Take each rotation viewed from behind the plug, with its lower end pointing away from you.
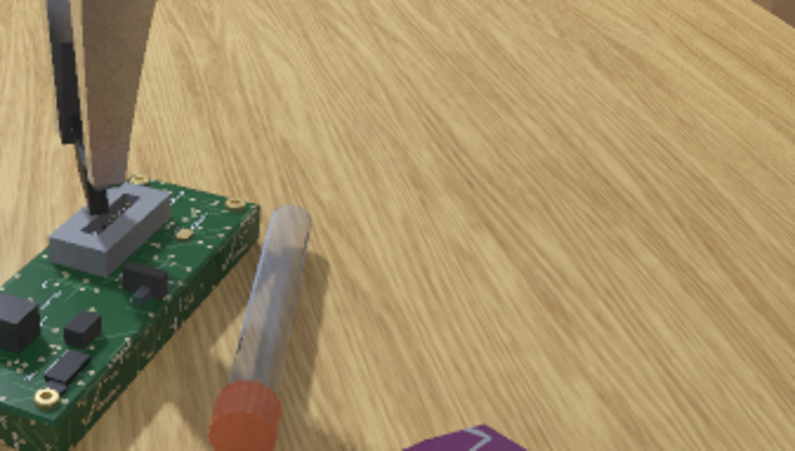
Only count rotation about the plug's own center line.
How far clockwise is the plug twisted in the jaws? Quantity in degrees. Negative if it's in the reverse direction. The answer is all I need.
8
